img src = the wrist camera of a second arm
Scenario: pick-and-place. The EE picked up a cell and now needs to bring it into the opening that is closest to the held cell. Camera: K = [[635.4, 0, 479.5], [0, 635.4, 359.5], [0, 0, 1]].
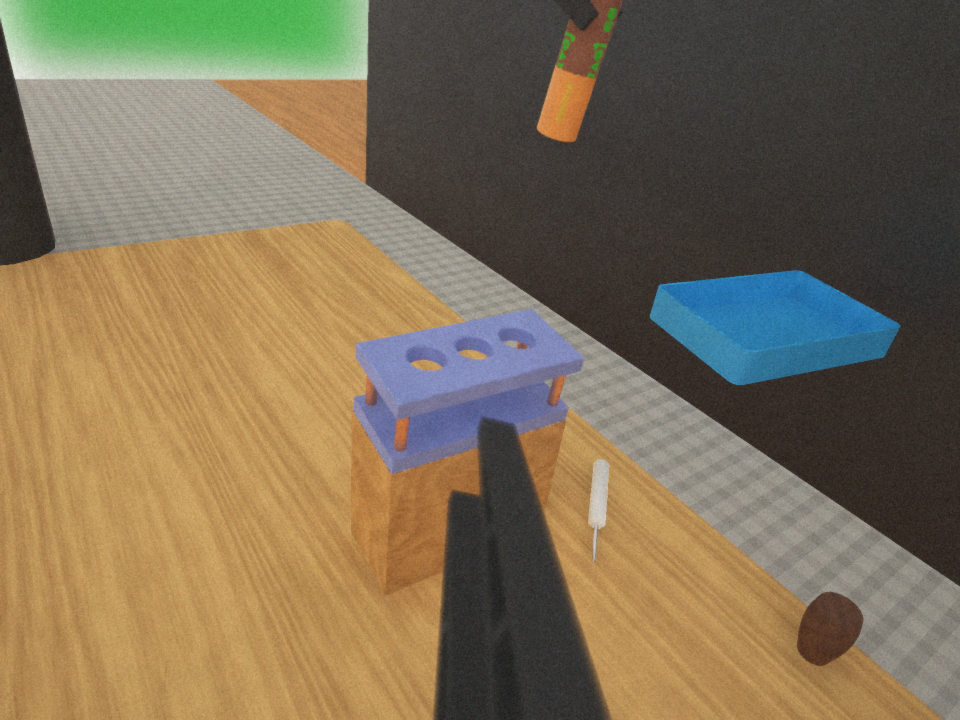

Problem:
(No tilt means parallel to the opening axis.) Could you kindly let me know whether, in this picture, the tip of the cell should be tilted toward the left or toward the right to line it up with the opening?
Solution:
The tip should be tilted toward the right.
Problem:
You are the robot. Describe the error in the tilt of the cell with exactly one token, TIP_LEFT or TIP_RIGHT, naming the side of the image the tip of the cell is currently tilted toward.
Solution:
TIP_LEFT
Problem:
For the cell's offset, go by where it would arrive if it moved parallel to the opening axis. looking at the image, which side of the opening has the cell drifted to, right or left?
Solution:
left
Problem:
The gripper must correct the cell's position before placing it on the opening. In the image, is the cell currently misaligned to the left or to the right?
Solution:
To the left
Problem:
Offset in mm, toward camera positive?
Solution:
-1.4 mm
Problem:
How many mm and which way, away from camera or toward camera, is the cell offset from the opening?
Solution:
1.4 mm away from the camera.
